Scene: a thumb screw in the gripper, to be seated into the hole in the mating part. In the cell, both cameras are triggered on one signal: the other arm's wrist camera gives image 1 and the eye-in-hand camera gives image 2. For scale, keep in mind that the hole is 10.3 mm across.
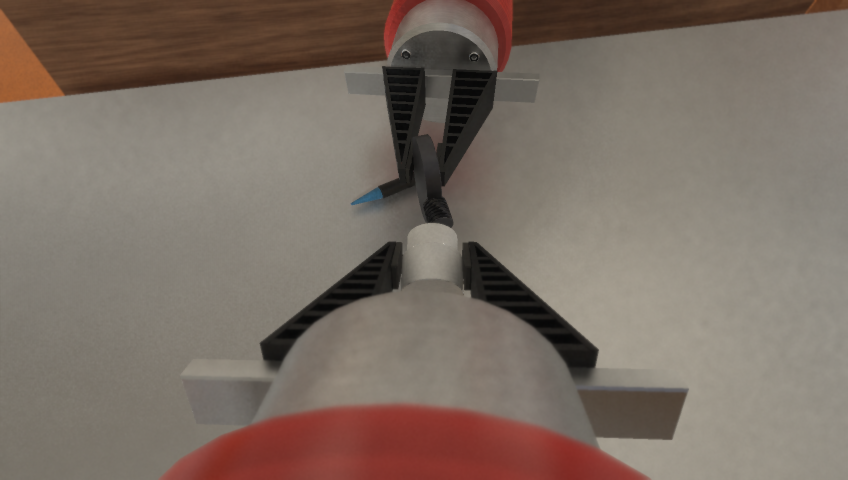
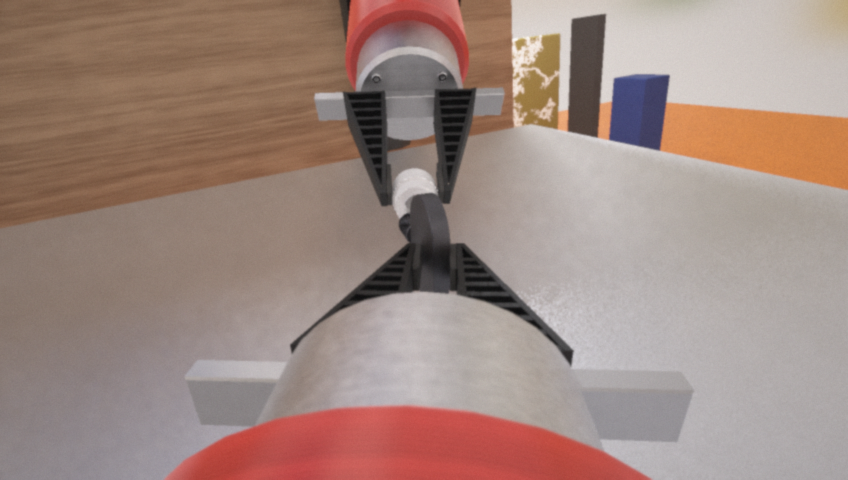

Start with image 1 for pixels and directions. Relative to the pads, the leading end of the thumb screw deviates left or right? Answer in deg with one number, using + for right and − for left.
21
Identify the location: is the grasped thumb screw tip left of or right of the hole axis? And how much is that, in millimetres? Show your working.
Leading end at (441, 226), hole at (432, 237)
Gap along the axis ≈ 8.2 mm
Pushed straight in, it lands at (441, 243)
Its miss has a component of 9.6 px right
Scale that way ≈ 2.68 px/mm
Offset = 9.6 / 2.68 = 3.6 mm
So: right, 3.6 mm
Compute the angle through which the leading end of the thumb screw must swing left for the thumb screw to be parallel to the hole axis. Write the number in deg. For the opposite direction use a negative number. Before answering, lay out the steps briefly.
Leading end at (441, 226)
30 mm back along its center line: (424, 173)
If it were straight, that would be at (441, 171)
The difference has a component of 16.6 px left
At about 2.32 px/mm, that's 16.6 / 2.32 = 7.2 mm
Its rear end leans asin(7.2 / 30) = 14° that way, so its leading end points right
So: 14
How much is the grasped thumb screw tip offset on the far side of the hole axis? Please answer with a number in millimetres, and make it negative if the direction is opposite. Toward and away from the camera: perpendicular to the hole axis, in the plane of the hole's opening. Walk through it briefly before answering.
Image 1: leading end at (441, 226), hole at (432, 237)
Image 2: leading end at (409, 222), hole at (416, 207)
Let g be the gap along the axis, d the offset away from image 1's camera, and s the offset to the right in image 1
s ≈ 3.6 mm
In image 1 it looks 4.4 mm out along the axis: 0.81 g - 0.59 d + 0.01 s = 4.4
In image 2 it looks 6.0 mm out along the axis: 0.34 g + 0.93 d - 0.1 s = 6.0
Solving: g = 8.2 mm, d = 3.8 mm
So: 3.8
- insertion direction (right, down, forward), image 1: [-0.03, 0.81, -0.58]
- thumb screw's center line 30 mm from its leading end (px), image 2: (432, 253)
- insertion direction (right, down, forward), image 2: [-0.05, -0.41, 0.91]
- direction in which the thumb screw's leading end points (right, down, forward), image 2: [-0.28, -0.40, 0.87]
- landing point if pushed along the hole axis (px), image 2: (408, 215)
